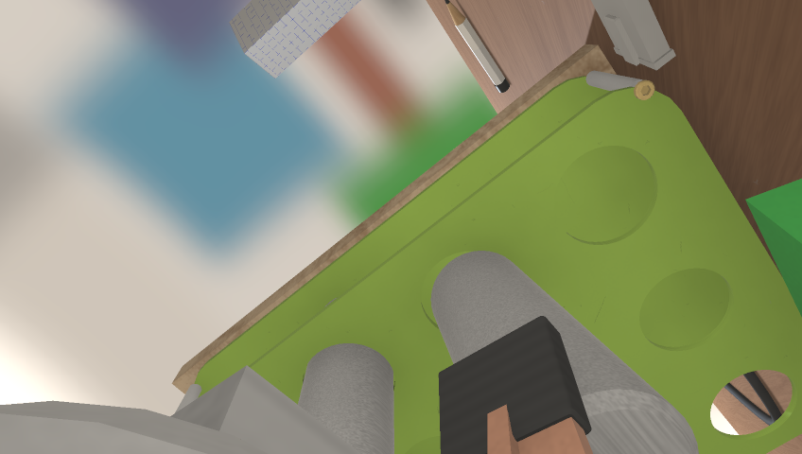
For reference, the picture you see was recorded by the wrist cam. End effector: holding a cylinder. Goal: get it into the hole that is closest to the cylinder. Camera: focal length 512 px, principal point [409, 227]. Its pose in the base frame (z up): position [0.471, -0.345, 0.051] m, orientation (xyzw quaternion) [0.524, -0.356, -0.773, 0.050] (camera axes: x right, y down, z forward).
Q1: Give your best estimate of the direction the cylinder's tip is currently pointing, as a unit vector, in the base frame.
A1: [-0.72, 0.68, 0.15]
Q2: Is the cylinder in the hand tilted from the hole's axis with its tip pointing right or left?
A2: Left
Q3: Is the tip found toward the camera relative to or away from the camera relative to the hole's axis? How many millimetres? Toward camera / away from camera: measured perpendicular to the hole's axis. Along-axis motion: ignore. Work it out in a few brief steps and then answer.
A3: Tip at [477, 295], hole at [469, 295]
Gap along the axis ≈ 2.3 mm
Pushed straight in, it lands at [476, 291]
Its miss has a component of 1.6 px toward the camera
Scale that way ≈ 2.83 px/mm
Offset = 1.6 / 2.83 = 0.6 mm
=> Toward, 0.6 mm
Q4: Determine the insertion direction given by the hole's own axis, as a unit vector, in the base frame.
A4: [-0.67, 0.75, 0.00]
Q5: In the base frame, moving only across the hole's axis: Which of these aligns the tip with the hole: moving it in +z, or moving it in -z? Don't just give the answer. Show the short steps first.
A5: Move right ≈ -2.3 mm, along [-0.27, -0.24, -0.93]
Move away from the camera ≈ 0.6 mm, along [-0.70, -0.62, 0.36]
z: -2.3 × -0.93 + 0.6 × 0.36 = 2.4 mm
=> +z
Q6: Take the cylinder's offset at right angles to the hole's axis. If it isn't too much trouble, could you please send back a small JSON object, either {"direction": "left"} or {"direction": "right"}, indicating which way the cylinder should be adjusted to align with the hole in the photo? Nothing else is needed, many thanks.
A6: {"direction": "left"}
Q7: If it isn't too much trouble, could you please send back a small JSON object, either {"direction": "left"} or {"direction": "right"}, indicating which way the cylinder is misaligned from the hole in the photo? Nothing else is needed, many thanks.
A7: {"direction": "right"}
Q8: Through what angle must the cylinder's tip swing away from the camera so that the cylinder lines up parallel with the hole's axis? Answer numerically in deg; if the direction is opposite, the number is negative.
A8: -8
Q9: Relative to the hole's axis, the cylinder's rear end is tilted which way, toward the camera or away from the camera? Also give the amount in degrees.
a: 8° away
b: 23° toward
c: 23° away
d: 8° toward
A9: d
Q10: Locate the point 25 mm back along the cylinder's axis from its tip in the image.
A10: [500, 327]
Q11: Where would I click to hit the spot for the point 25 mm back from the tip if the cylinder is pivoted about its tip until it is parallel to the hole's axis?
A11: [492, 341]
